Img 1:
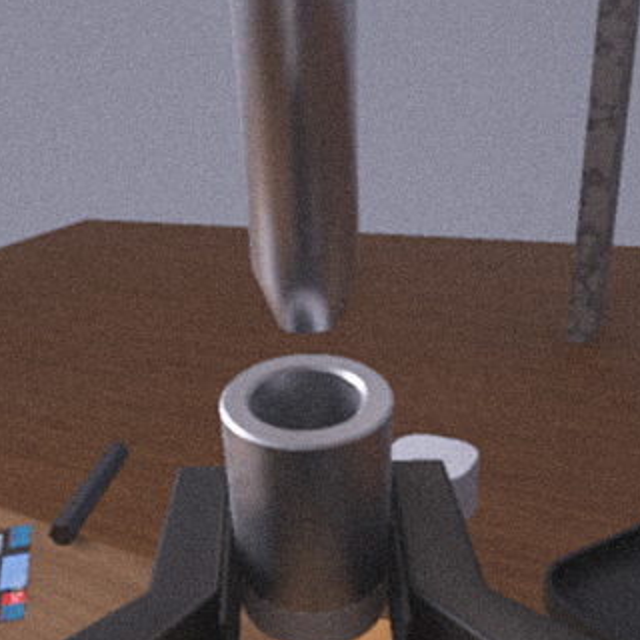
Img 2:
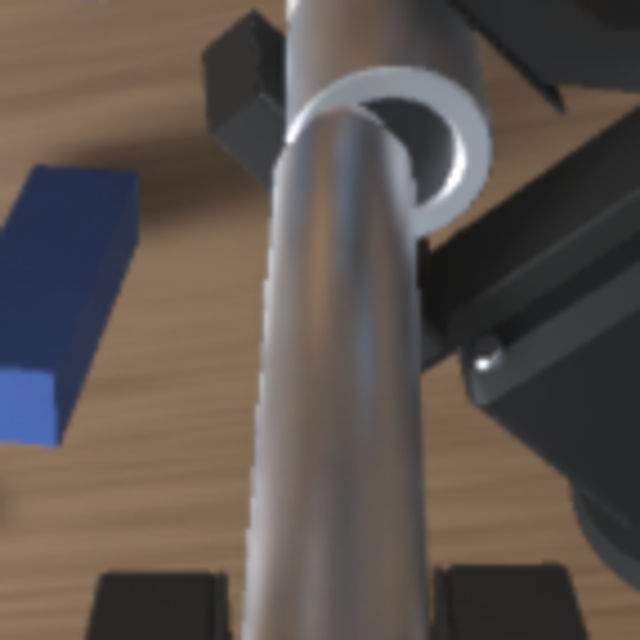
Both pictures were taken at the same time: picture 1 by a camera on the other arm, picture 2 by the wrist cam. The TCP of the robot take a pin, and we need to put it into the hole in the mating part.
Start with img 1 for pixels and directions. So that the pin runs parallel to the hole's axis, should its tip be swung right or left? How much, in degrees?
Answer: left, 1°

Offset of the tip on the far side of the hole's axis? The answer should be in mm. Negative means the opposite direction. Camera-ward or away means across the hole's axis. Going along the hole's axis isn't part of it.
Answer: 8.4

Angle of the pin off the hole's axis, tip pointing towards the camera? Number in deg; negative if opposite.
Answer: 1
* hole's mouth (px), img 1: [305, 396]
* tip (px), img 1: [308, 320]
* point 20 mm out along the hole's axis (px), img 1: [299, 249]
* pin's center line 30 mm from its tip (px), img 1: [296, 79]
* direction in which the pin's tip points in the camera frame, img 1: [0.10, 0.84, 0.53]
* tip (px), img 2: [343, 137]
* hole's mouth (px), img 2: [389, 159]
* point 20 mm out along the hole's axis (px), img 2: [396, 266]
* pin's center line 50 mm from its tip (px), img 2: [339, 448]
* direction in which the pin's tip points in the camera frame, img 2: [0.12, -0.64, 0.76]
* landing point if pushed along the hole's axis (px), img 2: [342, 105]
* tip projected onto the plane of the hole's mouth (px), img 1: [309, 362]
